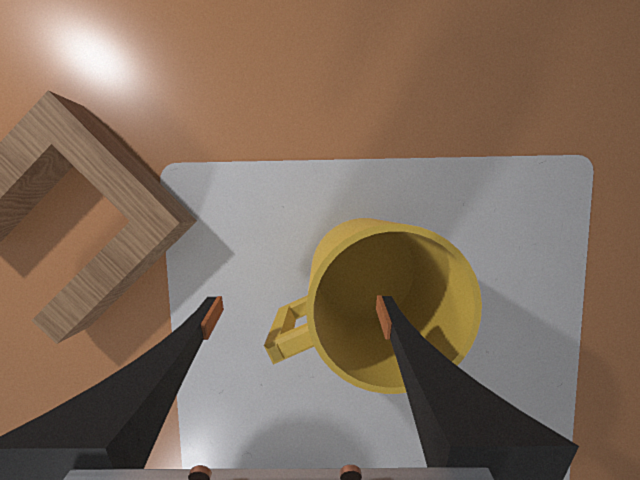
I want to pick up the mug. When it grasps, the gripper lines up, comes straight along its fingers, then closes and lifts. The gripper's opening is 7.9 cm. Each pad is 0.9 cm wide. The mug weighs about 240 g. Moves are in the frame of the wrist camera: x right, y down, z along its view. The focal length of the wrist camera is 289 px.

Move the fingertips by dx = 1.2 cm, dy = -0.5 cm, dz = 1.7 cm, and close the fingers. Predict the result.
It's held firmly, and lifts cleanly.

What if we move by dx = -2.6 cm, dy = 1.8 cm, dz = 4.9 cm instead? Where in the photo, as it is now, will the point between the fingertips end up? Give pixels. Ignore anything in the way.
(266, 312)
